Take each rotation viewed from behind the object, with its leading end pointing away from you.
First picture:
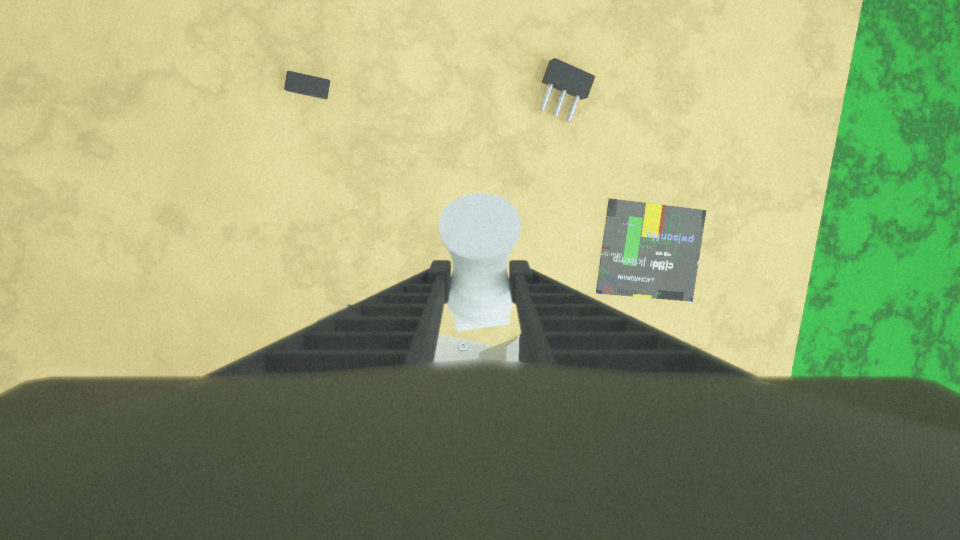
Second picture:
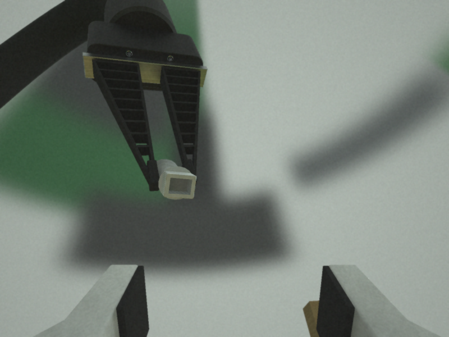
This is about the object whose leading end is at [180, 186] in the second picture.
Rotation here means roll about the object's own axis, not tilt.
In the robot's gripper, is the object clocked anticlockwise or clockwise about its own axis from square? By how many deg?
8 deg anticlockwise
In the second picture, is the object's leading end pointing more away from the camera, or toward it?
Toward
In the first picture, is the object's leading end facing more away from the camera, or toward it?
Away
